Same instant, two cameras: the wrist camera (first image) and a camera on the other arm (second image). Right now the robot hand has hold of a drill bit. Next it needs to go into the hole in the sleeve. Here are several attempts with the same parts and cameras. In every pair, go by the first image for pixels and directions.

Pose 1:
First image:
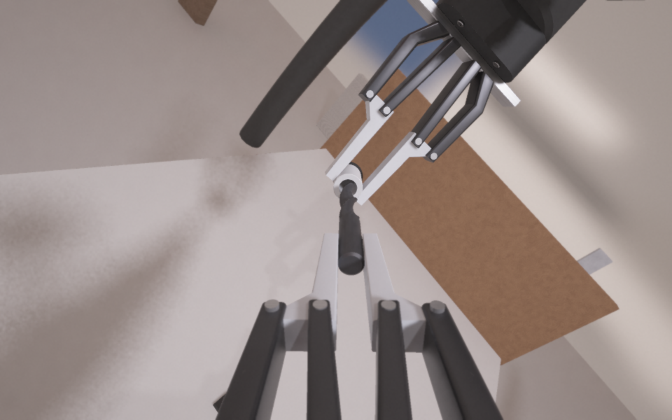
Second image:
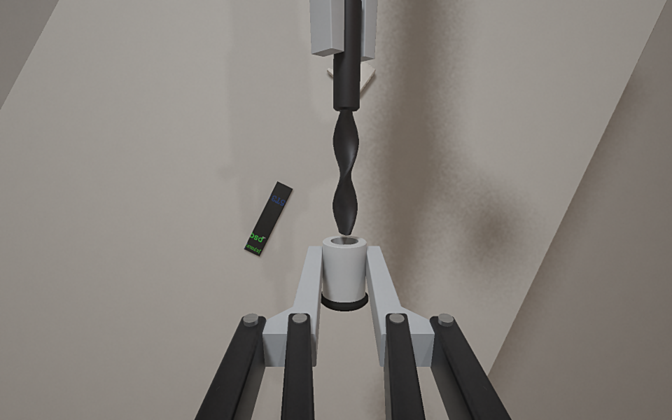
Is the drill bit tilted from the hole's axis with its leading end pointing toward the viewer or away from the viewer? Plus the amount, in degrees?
0°
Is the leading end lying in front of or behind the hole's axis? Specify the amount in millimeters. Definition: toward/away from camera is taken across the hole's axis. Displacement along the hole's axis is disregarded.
0.0 mm
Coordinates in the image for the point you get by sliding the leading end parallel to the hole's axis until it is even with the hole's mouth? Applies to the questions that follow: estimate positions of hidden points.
(347, 188)

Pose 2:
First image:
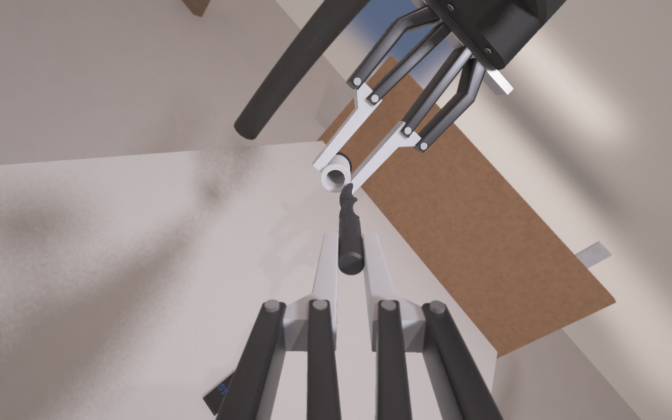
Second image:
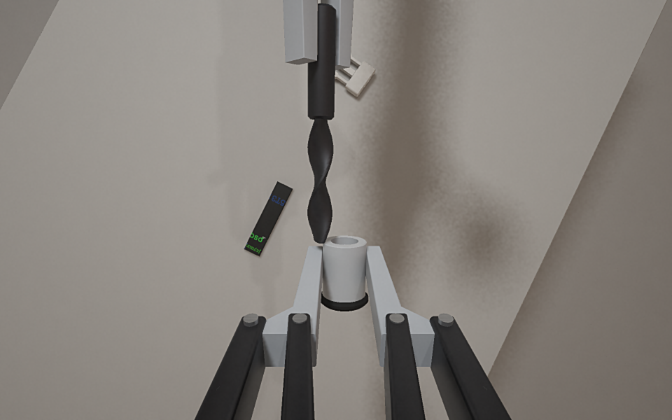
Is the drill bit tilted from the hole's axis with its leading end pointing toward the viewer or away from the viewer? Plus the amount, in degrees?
1° away
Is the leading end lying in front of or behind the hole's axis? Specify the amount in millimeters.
7.5 mm behind
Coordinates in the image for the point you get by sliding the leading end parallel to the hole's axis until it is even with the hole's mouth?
(348, 189)

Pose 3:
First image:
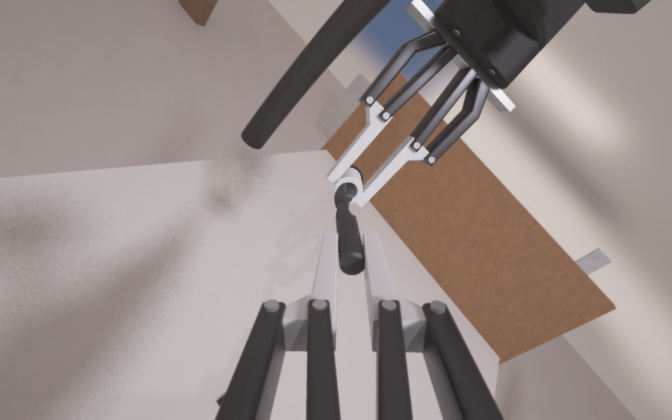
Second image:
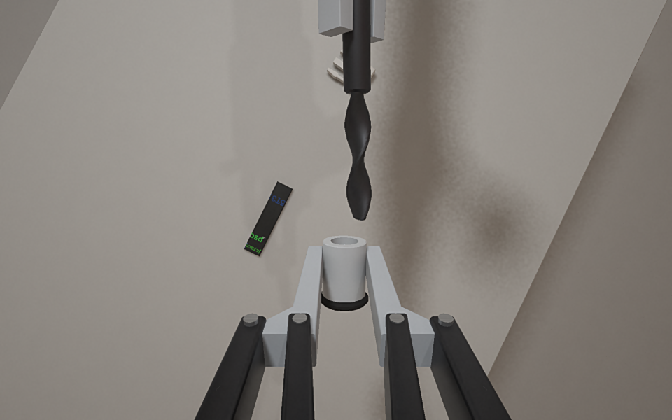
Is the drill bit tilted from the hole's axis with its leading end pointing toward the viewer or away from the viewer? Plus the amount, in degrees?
0°
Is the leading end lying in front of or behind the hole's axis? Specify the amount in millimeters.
4.4 mm in front
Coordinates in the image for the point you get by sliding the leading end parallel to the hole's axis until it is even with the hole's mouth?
(341, 184)

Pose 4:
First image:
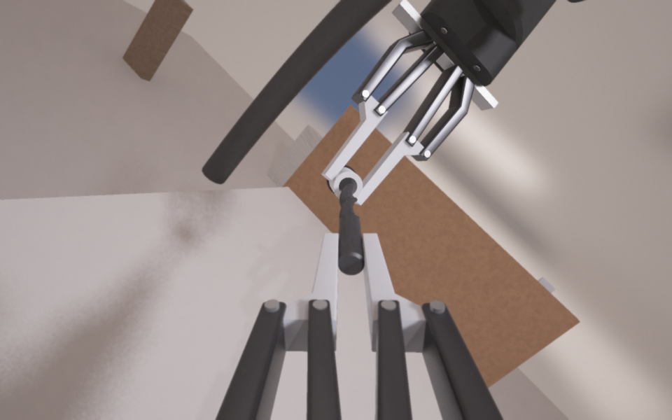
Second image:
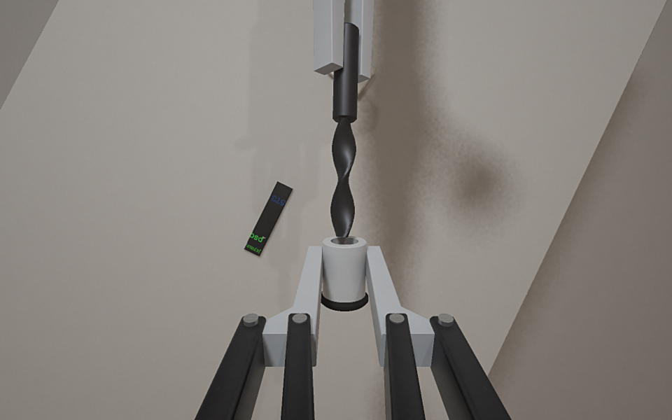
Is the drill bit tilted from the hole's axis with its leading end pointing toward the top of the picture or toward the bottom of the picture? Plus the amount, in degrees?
8° up
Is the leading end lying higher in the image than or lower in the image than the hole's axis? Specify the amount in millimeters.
2.0 mm lower
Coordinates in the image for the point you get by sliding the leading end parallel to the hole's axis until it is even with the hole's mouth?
(347, 189)

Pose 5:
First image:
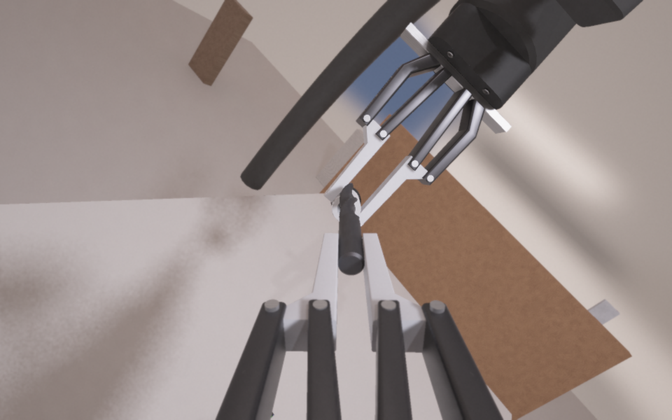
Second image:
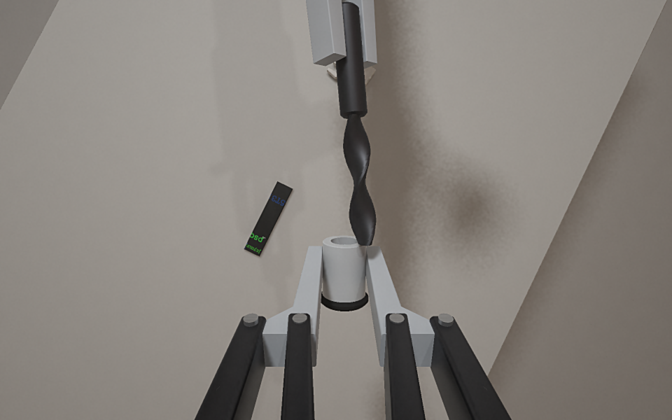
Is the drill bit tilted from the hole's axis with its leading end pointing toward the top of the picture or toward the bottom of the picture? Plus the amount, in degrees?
9° up
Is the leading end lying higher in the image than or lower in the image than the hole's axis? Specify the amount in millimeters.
13.3 mm higher
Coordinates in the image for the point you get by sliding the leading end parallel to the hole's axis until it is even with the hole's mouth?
(348, 189)
